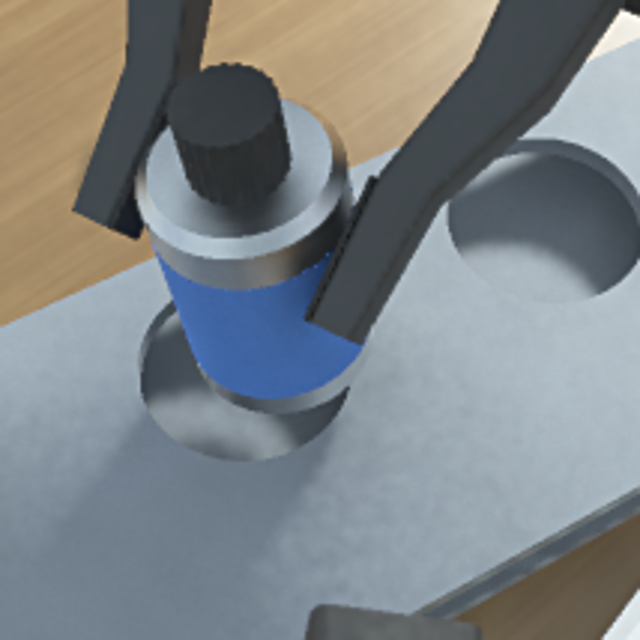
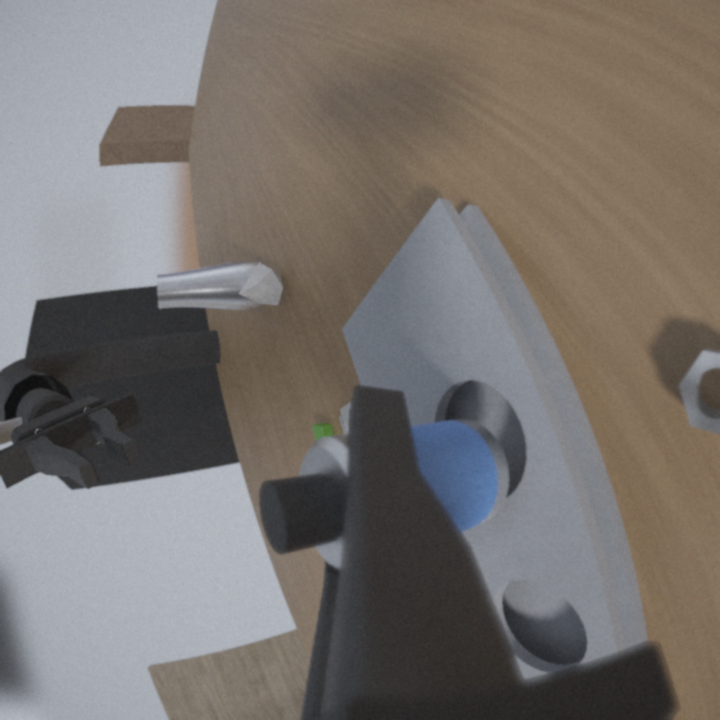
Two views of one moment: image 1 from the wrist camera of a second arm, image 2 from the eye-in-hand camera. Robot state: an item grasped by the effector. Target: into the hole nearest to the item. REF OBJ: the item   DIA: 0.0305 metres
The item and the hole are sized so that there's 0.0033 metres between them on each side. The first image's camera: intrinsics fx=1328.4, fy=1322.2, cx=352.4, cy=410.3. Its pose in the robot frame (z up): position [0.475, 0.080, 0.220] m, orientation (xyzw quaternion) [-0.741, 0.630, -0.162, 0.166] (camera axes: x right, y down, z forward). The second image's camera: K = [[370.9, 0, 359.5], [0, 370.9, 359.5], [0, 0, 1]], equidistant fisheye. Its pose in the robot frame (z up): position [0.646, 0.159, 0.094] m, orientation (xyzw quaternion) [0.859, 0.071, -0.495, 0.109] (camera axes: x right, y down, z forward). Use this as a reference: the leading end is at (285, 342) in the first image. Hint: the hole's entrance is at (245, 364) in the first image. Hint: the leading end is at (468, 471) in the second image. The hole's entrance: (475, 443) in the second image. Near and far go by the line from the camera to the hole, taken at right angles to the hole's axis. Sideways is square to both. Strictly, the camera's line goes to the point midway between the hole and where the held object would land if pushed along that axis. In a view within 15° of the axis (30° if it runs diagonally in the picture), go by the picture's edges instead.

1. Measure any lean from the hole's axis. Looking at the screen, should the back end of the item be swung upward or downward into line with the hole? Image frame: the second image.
downward
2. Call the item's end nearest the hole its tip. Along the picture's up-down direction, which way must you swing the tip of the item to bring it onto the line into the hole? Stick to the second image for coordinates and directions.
Upward
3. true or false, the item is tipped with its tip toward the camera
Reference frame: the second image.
false
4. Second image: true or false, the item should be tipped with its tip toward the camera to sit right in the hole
true
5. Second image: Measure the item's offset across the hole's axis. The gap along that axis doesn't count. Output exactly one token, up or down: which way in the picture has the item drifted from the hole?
down
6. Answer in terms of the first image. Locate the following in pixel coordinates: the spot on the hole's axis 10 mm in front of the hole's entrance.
(243, 335)
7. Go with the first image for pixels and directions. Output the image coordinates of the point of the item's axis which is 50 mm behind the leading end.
(233, 145)
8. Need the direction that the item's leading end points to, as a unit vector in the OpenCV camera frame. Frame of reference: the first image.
[0.10, 0.50, 0.86]
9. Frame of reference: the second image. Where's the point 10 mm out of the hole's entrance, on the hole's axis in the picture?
(450, 452)
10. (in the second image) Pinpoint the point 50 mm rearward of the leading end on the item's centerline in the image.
(308, 511)
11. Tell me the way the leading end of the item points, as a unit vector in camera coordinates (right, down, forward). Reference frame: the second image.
[0.83, 0.01, 0.55]
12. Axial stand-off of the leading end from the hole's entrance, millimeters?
4.4 mm
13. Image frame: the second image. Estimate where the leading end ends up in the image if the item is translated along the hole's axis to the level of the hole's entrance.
(479, 466)
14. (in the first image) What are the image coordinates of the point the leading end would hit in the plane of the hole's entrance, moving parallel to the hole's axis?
(285, 355)
